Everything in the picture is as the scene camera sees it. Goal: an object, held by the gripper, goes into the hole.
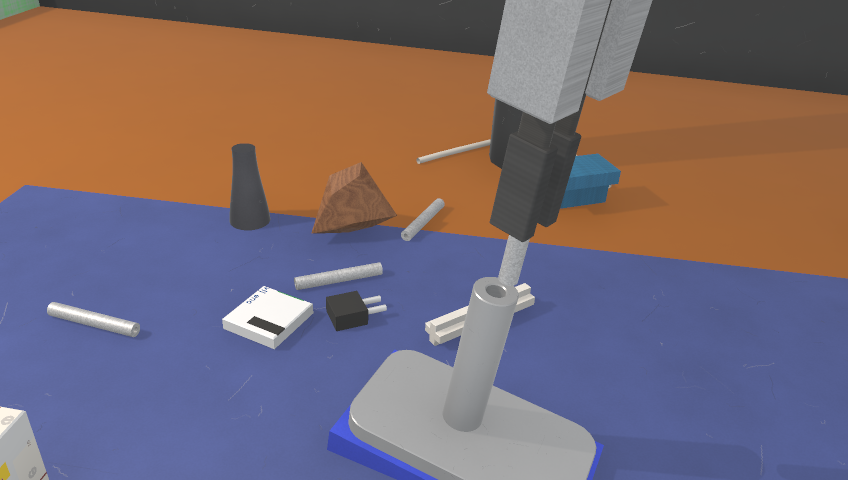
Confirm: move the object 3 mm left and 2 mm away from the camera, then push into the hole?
Yes. It's already straight, so go ahead.
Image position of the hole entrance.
(496, 290)
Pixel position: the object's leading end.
(508, 279)
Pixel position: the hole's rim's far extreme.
(497, 284)
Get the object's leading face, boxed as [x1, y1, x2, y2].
[498, 273, 517, 285]
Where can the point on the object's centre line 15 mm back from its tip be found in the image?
(517, 243)
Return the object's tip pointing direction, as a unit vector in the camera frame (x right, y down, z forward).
[-0.14, 0.81, 0.57]
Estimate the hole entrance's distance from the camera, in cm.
24.6 cm
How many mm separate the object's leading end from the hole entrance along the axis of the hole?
7 mm
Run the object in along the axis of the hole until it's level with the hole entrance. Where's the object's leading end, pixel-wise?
(503, 295)
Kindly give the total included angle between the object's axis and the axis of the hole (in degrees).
1.3°
